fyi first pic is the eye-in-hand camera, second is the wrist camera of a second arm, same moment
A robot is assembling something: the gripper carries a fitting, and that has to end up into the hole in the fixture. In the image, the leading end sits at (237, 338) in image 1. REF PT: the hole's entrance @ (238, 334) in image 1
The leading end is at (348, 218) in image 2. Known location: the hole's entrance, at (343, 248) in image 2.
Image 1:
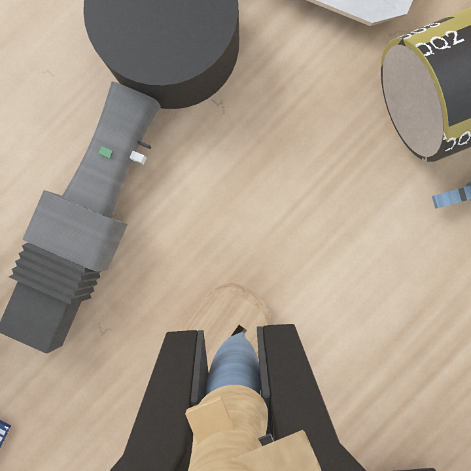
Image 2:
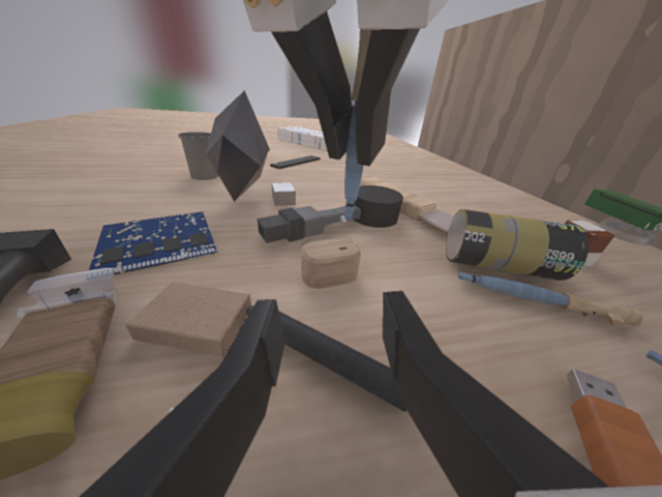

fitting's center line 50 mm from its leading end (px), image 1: (230, 418)
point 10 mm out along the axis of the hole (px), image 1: (237, 341)
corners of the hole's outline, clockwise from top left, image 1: (239, 324), (247, 330), (237, 343), (229, 337)
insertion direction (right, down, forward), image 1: [0.02, 0.02, 1.00]
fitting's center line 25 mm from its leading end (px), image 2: (354, 167)
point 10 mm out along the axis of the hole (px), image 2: (344, 231)
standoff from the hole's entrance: 17 mm
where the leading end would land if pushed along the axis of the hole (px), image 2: (344, 247)
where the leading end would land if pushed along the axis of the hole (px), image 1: (238, 326)
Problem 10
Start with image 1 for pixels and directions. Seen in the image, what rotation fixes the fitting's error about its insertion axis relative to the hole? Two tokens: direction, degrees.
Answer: anticlockwise 32
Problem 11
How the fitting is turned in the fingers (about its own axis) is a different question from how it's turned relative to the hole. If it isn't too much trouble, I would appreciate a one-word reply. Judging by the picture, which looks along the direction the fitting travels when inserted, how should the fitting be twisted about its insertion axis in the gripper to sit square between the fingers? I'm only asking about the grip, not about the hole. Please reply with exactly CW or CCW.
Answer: CW
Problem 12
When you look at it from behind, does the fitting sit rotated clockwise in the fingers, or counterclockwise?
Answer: counterclockwise
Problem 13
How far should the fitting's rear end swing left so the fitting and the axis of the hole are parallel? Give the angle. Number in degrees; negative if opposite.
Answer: 0
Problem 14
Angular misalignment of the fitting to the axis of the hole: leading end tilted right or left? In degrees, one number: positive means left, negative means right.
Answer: 0
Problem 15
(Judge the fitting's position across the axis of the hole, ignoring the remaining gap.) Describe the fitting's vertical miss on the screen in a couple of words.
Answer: Too far up
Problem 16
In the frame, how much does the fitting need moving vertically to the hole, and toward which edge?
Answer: 2 mm, toward the bottom edge
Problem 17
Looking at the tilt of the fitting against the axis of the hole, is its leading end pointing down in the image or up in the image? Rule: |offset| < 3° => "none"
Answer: none
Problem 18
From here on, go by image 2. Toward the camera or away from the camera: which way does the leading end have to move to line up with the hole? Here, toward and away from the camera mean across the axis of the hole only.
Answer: toward
